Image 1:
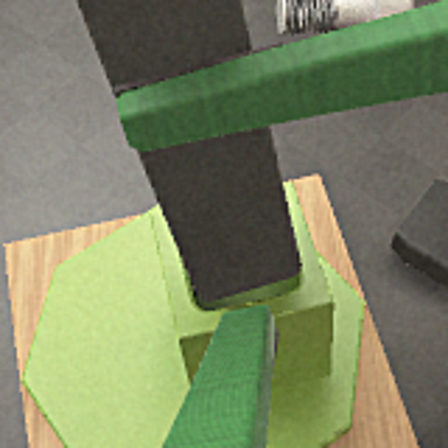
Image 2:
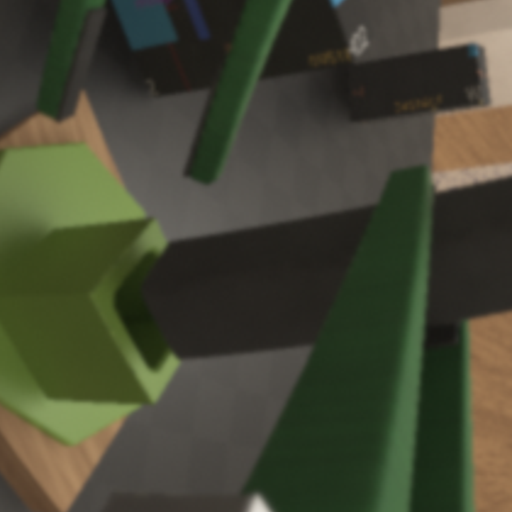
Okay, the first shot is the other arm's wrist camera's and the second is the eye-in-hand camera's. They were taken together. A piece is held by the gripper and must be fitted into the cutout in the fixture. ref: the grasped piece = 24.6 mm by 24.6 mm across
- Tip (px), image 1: (239, 245)
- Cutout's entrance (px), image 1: (238, 255)
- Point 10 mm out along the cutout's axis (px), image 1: (235, 232)
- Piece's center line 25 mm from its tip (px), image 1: (219, 181)
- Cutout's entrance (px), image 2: (153, 309)
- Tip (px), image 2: (174, 299)
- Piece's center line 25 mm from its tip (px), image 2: (261, 288)
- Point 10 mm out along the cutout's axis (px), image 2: (184, 307)
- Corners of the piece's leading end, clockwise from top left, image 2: (171, 236), (205, 309), (179, 365), (138, 288)
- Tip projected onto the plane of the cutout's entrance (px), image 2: (149, 301)
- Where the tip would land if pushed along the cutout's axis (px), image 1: (241, 265)
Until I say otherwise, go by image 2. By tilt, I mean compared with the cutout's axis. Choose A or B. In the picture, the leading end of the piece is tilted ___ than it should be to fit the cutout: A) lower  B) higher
A
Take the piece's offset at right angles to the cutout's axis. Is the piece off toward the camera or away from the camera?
toward the camera
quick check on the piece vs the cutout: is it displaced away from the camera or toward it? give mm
toward the camera, 1.8 mm
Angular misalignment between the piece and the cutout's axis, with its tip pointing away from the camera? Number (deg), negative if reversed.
-6
